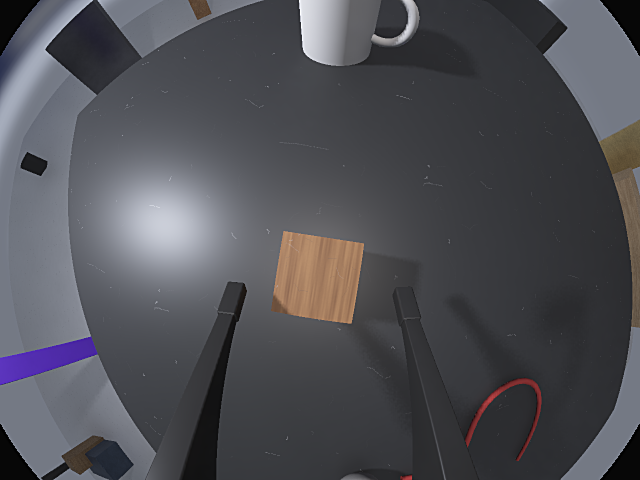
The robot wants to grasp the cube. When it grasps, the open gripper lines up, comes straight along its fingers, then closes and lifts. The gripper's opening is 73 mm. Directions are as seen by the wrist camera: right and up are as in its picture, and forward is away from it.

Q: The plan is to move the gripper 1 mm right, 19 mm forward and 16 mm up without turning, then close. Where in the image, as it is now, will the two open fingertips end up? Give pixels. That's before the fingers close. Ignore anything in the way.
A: [257, 253] and [385, 256]

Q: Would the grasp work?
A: Yes

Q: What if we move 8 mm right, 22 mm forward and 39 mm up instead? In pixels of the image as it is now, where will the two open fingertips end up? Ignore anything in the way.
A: [270, 212] and [394, 216]

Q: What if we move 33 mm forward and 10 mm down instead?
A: [262, 292] and [376, 295]

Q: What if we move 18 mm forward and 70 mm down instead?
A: [263, 382] and [375, 385]

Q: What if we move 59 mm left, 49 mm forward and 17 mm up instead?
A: [195, 248] and [287, 251]

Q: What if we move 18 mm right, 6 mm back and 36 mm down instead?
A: [282, 360] and [422, 356]

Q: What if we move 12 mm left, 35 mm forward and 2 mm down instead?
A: [245, 279] and [358, 283]

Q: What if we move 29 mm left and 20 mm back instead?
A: [175, 291] and [338, 304]
